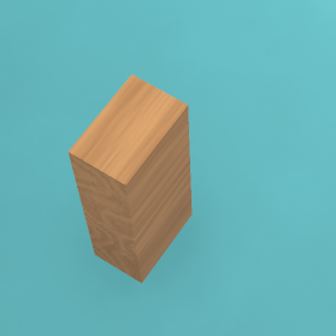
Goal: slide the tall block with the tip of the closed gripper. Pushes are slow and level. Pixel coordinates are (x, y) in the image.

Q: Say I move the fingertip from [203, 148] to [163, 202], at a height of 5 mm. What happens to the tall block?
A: It slides along with almost no turn.
